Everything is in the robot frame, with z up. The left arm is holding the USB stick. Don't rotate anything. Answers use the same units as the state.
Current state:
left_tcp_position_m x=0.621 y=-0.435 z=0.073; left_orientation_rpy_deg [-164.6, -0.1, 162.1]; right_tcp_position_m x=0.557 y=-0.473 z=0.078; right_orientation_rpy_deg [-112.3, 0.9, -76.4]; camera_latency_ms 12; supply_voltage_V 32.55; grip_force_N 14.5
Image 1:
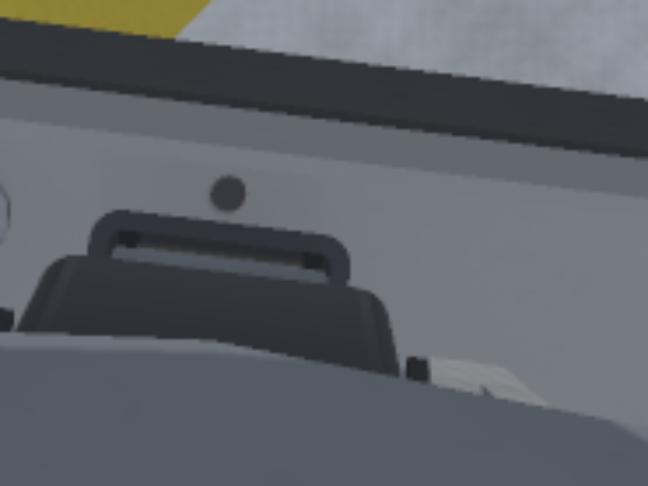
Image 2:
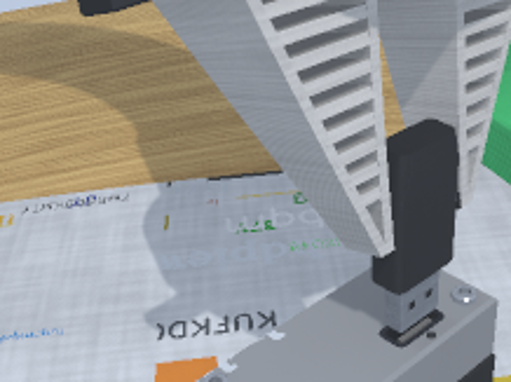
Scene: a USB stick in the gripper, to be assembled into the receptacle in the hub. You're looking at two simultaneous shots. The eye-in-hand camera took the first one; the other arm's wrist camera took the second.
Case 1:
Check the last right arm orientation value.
[-112.3, 0.9, -76.4]
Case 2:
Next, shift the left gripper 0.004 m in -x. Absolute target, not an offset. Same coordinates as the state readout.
x=0.617 y=-0.435 z=0.073
